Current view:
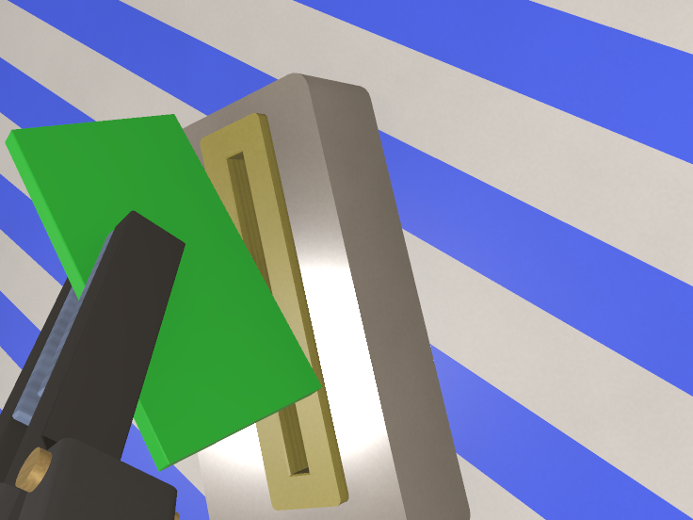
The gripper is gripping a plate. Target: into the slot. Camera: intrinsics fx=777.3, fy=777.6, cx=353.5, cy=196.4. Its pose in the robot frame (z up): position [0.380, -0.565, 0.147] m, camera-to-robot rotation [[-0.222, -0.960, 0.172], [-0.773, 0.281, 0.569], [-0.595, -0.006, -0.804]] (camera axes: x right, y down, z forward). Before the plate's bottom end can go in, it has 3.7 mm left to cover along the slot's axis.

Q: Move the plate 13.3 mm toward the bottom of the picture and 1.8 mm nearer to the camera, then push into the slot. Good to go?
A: No. Tilt the plate's rear end 9° toward the top of the picture and 6° nearer to the camera, pivoting on its leading end. Roll it 17° clockwise, as seen from its rear end. Then make that move, and slide it straight in.
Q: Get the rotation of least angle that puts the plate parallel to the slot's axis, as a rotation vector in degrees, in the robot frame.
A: [7, 8, 0]
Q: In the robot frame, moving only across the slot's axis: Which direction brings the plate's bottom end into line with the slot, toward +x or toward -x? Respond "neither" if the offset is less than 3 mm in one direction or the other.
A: -x
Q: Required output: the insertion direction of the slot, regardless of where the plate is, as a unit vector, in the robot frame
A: [0.00, 0.00, -1.00]
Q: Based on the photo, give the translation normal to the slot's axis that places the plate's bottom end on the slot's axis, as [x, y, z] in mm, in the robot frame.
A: [-13.5, 0.1, 0.0]
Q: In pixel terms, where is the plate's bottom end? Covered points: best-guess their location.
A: [240, 247]
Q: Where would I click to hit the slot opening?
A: [265, 308]
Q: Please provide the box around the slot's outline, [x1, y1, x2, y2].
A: [225, 151, 308, 475]
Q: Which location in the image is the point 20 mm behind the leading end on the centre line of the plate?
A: [161, 269]
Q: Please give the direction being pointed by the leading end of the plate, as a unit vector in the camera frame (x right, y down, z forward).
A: [0.65, -0.16, 0.74]
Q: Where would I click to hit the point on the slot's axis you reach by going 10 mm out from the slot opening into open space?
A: [231, 314]
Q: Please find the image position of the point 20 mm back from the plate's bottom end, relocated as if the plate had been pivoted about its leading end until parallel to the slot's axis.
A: [165, 252]
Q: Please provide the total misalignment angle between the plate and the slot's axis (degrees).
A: 11
